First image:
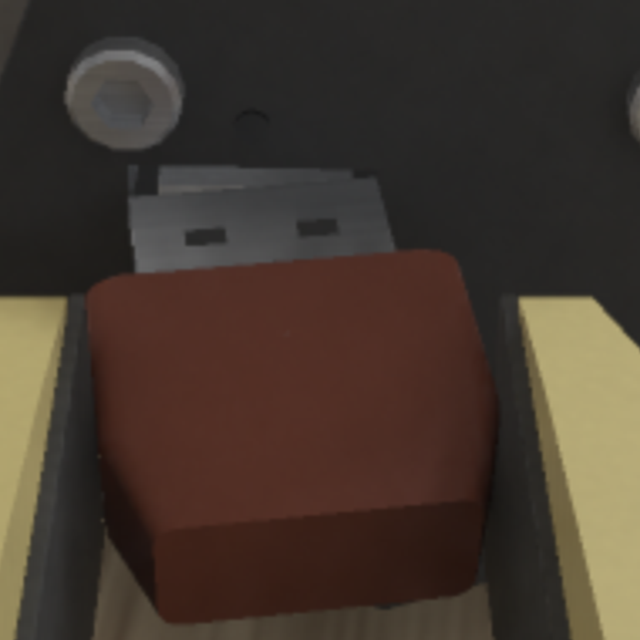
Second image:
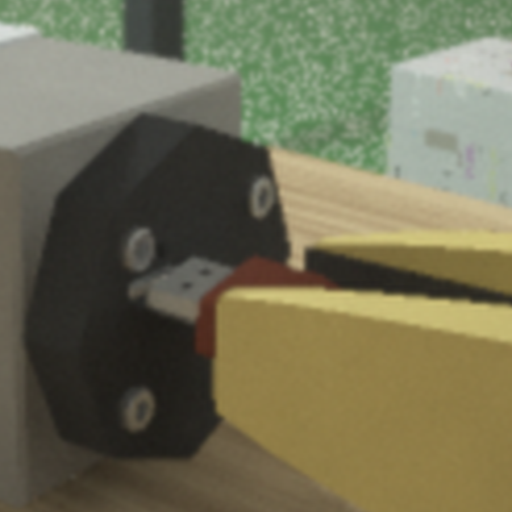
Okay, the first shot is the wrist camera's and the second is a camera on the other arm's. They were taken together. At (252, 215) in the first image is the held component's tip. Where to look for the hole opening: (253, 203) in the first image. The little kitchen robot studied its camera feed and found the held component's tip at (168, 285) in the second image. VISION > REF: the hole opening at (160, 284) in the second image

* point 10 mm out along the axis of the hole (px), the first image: (243, 305)
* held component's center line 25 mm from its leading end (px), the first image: (315, 545)
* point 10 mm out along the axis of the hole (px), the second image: (216, 299)
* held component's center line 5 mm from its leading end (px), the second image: (198, 294)
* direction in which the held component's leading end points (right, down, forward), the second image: [-0.88, -0.26, 0.40]
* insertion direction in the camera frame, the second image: [-0.79, -0.21, 0.58]
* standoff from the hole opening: 1.4 mm
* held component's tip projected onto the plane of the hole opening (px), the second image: (161, 283)
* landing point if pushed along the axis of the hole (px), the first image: (253, 202)
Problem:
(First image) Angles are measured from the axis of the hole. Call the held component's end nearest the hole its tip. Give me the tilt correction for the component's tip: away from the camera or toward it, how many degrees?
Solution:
Away from the camera, 5°
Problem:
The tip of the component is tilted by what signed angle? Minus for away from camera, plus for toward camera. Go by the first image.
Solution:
+5°
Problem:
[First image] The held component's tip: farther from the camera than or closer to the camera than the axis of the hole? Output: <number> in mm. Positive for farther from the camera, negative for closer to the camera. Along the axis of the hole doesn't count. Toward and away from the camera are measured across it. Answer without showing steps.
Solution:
-0.1
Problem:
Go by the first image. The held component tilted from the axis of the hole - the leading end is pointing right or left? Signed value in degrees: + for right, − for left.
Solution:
-10
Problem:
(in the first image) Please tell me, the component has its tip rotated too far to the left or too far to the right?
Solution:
Too far to the left.
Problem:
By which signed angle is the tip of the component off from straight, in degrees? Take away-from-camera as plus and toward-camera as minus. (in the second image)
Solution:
-12°
